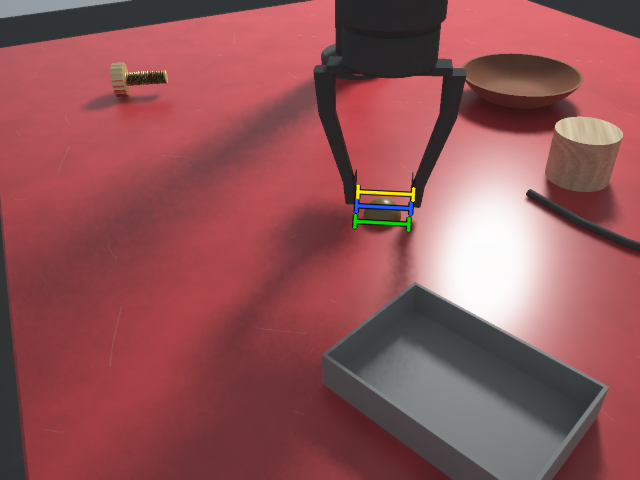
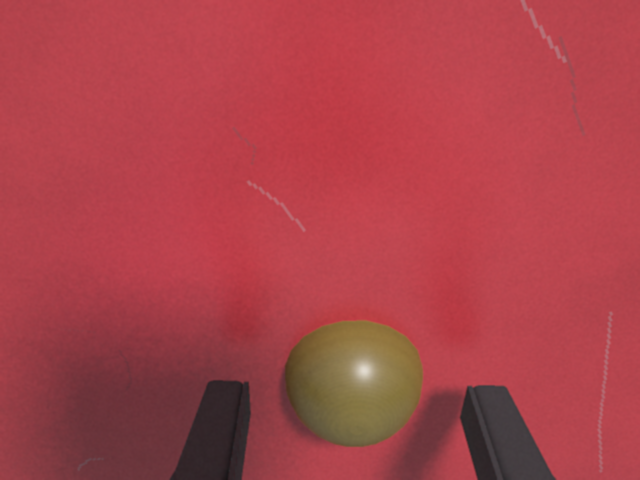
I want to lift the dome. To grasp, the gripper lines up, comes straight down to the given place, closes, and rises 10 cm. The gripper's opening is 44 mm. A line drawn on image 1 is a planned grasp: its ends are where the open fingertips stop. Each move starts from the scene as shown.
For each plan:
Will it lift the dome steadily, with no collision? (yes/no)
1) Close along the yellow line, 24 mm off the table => no
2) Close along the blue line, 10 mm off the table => no
